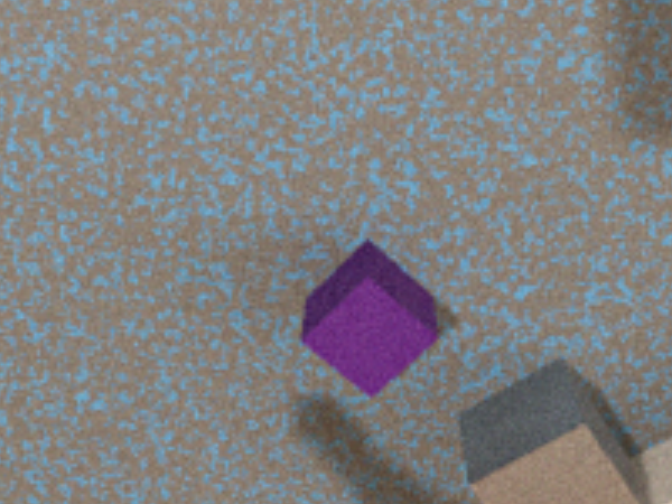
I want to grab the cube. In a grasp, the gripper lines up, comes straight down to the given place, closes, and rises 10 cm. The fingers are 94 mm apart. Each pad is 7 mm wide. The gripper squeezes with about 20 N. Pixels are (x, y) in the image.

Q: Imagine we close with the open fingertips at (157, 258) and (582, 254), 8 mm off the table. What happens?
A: It slips out as the fingers close.
